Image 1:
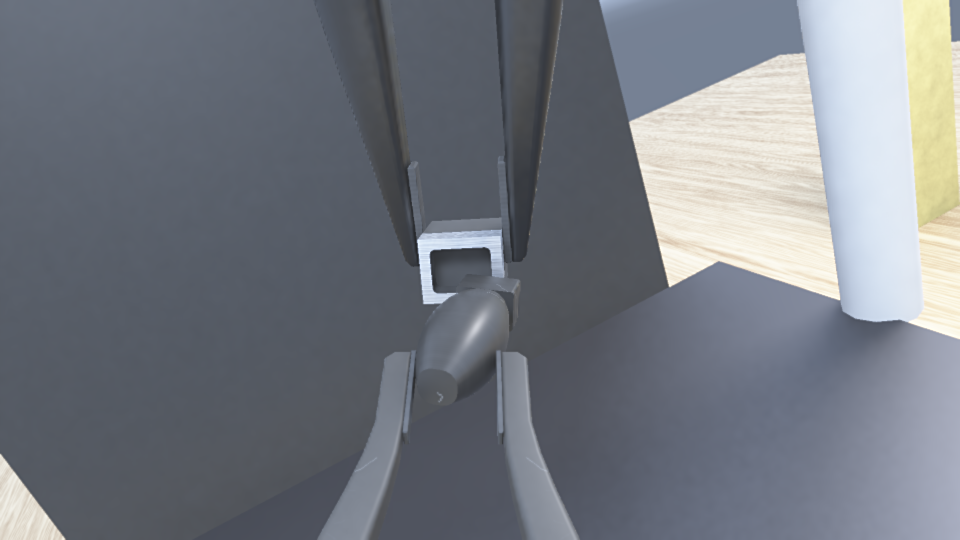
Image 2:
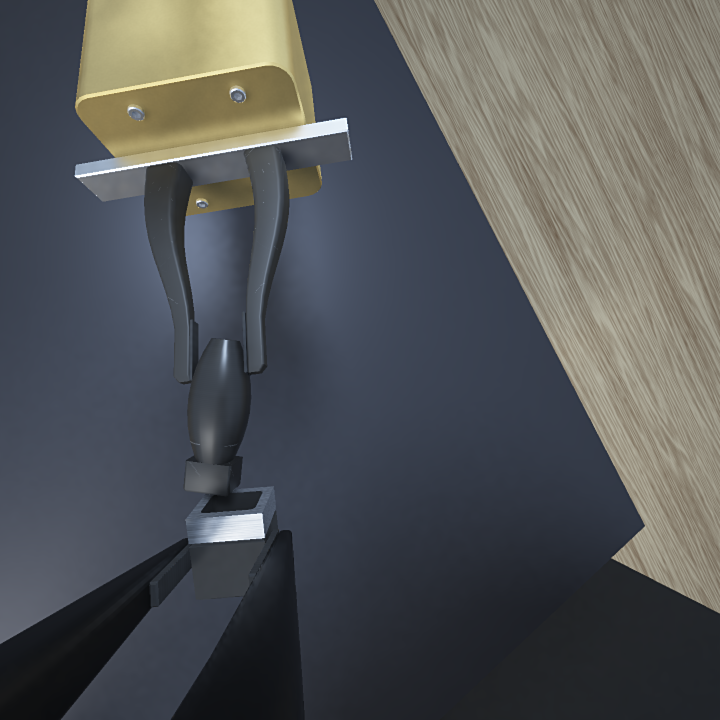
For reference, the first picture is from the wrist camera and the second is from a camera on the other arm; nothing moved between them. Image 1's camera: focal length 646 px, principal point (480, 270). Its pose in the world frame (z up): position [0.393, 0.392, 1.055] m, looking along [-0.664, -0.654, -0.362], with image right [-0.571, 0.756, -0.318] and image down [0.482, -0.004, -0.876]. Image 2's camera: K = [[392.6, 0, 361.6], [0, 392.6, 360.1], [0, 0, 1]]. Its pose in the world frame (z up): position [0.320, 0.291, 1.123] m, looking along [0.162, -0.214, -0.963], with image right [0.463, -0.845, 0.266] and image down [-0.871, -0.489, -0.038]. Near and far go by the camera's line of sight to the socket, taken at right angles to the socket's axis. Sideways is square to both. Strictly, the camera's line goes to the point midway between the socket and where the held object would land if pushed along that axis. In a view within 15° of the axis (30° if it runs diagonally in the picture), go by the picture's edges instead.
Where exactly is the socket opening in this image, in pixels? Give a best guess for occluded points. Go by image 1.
(461, 270)
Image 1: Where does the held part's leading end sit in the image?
(492, 294)
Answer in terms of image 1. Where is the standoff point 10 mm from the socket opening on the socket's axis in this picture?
(456, 281)
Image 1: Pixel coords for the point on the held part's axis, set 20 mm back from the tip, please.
(473, 326)
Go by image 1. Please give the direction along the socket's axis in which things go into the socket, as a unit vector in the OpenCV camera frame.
[0.08, -0.27, 0.96]
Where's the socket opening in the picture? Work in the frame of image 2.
(233, 501)
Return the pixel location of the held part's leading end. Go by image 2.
(212, 487)
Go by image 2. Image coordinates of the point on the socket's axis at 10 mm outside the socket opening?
(229, 470)
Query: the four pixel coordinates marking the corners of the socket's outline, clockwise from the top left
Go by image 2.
(213, 494), (263, 490), (254, 509), (199, 513)
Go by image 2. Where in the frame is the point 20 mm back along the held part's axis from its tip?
(218, 426)
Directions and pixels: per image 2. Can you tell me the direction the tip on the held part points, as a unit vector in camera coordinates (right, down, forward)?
[-0.10, 0.99, 0.05]
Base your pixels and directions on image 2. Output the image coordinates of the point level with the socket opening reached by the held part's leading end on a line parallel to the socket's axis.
(213, 494)
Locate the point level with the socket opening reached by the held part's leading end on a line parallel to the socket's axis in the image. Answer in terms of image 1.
(493, 291)
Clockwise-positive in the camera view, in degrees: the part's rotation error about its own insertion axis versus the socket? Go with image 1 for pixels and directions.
6°
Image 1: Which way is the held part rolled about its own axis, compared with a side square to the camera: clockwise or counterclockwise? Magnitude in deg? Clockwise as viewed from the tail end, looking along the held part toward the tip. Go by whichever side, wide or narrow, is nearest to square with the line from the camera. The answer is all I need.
27° counterclockwise
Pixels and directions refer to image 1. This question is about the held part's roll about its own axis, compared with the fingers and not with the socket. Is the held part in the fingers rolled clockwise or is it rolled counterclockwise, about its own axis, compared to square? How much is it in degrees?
1° clockwise
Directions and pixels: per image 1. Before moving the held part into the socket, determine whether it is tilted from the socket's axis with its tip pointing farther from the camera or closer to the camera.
Closer
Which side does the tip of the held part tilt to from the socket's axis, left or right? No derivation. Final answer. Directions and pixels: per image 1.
Right
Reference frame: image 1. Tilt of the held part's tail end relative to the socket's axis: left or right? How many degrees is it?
8° left
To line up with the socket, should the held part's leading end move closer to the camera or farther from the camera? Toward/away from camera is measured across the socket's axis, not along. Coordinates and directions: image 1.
Closer
